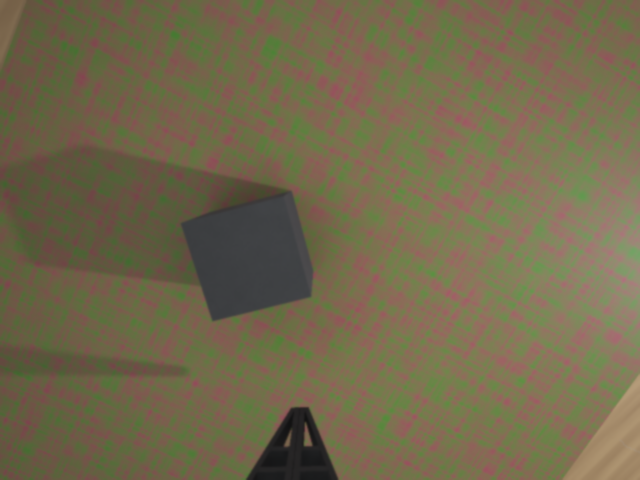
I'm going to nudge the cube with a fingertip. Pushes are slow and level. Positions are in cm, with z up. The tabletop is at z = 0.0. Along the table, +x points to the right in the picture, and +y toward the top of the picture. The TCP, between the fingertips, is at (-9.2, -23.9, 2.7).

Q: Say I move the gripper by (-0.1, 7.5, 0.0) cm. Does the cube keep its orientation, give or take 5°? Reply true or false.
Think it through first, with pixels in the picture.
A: The push goes from (300, 412) to (296, 240).
In the picture, it goes mostly up.
The center of mass is at (255, 250). Projected to the push's height, it's at (252, 254).
The push's line passes right of the center of mass.
Pushing up, right of the center of mass, turns it counterclockwise.
Answer: false

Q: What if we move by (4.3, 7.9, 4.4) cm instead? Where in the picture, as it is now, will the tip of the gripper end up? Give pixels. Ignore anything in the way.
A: (439, 252)
